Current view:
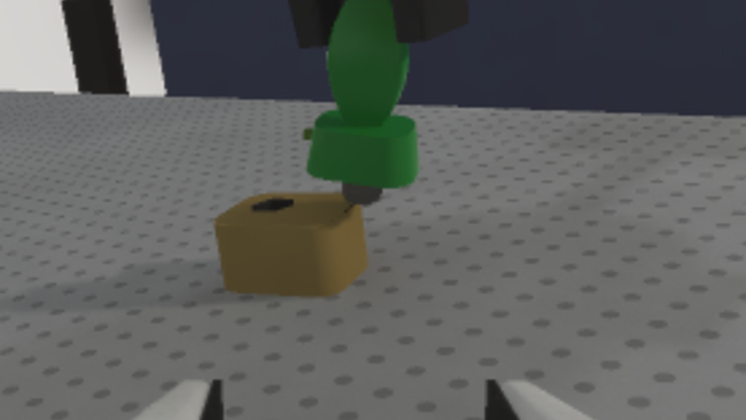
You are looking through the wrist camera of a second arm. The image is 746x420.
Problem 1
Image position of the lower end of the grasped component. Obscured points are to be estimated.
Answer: (361, 197)

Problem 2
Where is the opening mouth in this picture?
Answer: (272, 205)

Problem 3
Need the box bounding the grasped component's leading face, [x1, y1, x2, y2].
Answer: [343, 190, 379, 205]

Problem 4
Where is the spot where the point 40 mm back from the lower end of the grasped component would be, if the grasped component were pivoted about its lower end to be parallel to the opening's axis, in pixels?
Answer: (341, 29)

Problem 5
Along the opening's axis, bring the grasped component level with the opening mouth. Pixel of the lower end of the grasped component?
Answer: (362, 207)

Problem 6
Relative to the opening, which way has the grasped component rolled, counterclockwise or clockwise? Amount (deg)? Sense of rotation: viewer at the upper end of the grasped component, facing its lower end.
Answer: Can't tell exactly from this view: probably between 3.0° clockwise and 28.0° counterclockwise. A closer look or another angle would help.

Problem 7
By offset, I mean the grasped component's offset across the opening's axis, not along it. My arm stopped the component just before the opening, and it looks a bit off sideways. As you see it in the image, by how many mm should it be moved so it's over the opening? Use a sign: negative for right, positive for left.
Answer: +21.7 mm

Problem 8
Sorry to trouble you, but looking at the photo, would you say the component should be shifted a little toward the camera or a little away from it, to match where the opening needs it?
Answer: away

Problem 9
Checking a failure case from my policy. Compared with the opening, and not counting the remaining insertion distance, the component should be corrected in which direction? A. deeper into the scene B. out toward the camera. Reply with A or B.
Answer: A

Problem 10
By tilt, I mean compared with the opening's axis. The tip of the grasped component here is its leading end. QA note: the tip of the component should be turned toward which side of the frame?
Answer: Right

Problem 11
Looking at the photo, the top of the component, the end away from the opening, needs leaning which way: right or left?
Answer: left
